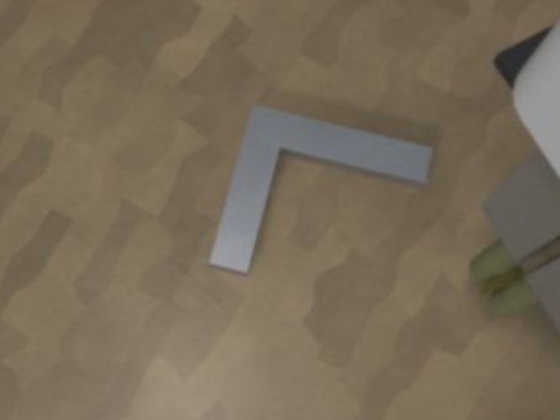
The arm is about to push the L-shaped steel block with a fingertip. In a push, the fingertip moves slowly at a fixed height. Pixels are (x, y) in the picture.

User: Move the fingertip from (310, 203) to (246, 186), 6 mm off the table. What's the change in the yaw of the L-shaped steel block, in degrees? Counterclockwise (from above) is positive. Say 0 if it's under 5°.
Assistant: -9
